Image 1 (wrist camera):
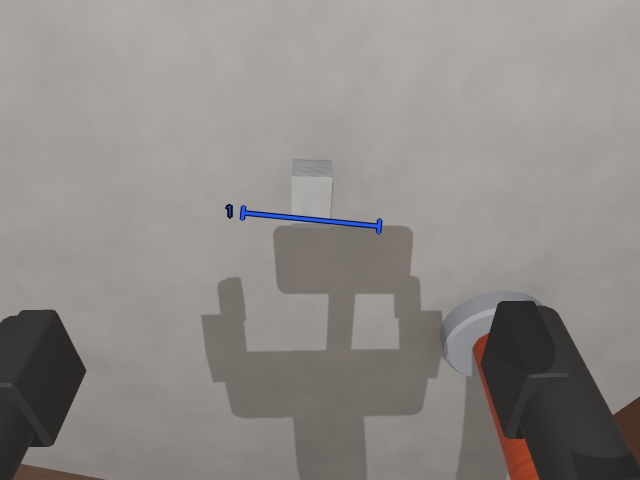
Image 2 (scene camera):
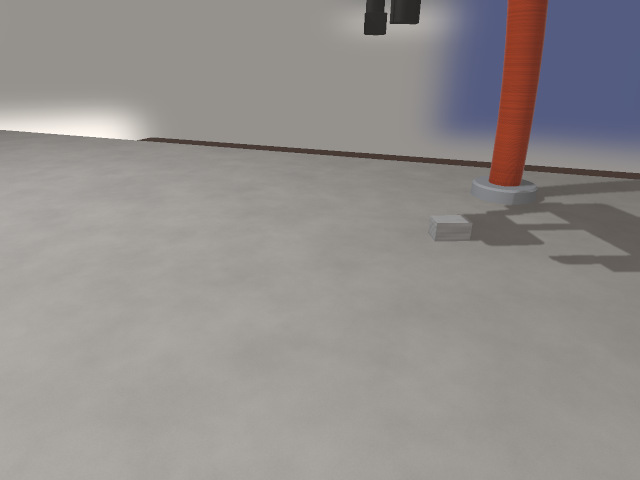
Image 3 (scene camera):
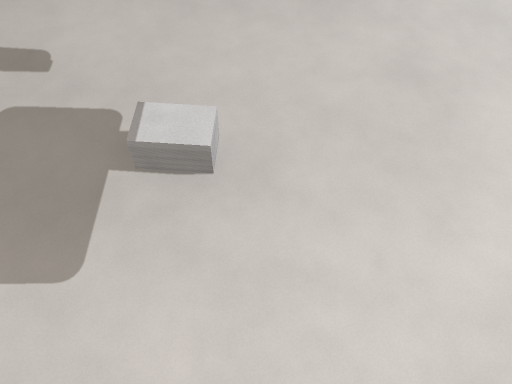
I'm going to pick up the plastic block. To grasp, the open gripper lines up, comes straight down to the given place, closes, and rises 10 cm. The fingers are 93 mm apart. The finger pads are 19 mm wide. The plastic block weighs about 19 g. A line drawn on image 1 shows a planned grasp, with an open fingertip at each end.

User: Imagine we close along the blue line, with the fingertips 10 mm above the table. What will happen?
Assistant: It's held firmly, and lifts cleanly.

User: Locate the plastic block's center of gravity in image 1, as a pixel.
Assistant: (311, 194)
